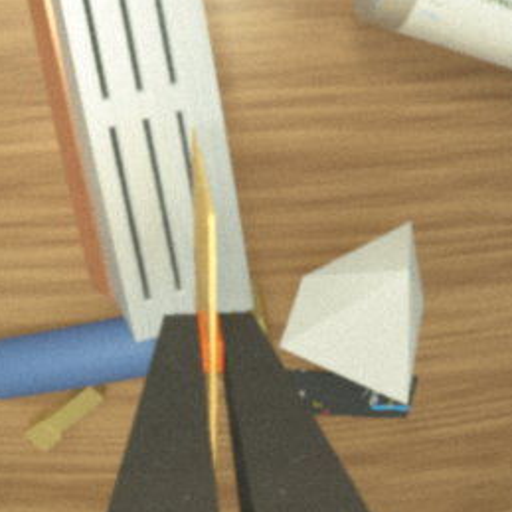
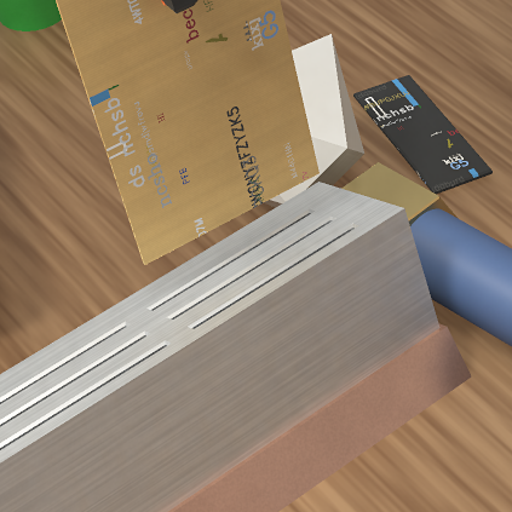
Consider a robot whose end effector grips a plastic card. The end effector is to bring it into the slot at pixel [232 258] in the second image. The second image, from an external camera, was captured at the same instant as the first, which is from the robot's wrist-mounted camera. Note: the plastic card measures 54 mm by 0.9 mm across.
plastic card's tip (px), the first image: (195, 222)
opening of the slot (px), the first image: (196, 201)
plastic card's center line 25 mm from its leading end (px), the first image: (198, 251)
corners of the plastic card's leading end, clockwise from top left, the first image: (191, 132), (194, 132), (198, 306), (195, 307)
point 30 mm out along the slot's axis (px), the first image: (228, 231)
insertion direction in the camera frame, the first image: [-0.23, -0.18, 0.96]
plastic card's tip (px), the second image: (233, 218)
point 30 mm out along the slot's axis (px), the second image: (197, 159)
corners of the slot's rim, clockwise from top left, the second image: (152, 306), (306, 211), (309, 213), (155, 307)
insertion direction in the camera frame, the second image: [0.25, 0.80, 0.55]
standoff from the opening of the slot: 12.4 mm
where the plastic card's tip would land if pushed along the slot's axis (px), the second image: (247, 258)
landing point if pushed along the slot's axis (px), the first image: (183, 210)
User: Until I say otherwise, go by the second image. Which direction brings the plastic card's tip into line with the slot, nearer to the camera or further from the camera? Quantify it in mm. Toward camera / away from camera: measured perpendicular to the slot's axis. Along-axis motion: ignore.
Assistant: 3.0 mm further
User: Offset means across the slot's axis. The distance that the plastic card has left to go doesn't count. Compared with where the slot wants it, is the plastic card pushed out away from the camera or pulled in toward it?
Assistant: Pulled in
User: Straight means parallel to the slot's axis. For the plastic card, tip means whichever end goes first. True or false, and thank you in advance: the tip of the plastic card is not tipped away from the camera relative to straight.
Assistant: False
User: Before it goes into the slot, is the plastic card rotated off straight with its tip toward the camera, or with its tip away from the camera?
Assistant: It's rotated with its tip away from the camera.
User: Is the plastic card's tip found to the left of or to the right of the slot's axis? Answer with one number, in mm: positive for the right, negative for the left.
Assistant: +3.7
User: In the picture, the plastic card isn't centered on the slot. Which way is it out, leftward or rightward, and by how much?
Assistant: Rightward, 3.7 mm
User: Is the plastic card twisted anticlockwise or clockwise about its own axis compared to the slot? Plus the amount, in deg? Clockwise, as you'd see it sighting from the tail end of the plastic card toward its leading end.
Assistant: 9° clockwise
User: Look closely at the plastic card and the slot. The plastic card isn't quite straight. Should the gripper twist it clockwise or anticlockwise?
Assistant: anticlockwise
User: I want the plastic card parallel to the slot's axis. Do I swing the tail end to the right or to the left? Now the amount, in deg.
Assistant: 3° left
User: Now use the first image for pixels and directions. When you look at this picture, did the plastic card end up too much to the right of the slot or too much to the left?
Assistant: left
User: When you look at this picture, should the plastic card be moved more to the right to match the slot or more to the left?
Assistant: right
